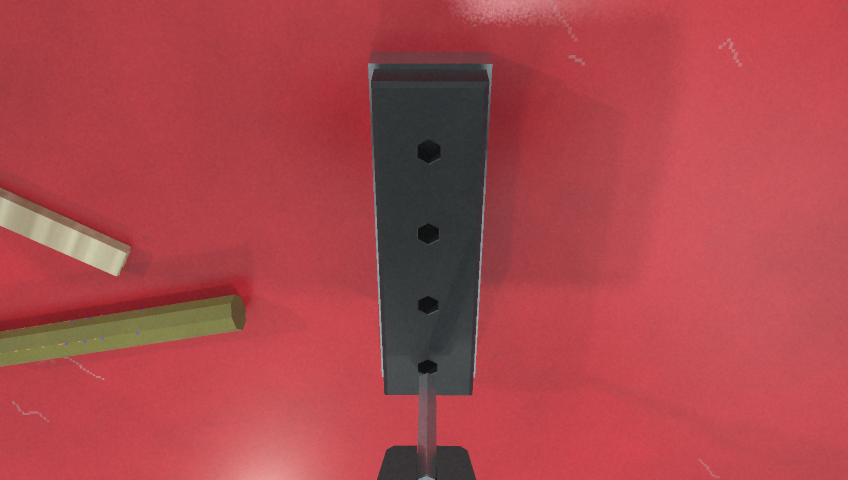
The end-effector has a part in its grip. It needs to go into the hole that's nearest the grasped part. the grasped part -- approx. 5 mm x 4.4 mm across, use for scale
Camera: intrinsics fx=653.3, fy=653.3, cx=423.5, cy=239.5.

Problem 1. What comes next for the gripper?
It's lined up and straight, so push it straight in.
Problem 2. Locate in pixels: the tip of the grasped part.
(427, 379)
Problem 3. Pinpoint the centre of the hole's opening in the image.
(427, 368)
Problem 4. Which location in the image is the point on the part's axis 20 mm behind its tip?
(427, 439)
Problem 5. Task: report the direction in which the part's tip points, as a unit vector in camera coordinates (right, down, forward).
[0.01, -0.53, 0.85]
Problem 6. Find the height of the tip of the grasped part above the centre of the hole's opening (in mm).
4
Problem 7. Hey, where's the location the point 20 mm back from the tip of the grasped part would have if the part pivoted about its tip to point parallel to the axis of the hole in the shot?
(427, 439)
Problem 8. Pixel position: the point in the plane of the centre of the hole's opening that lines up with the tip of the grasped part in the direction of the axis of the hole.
(427, 368)
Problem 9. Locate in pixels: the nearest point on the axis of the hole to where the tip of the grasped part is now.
(427, 379)
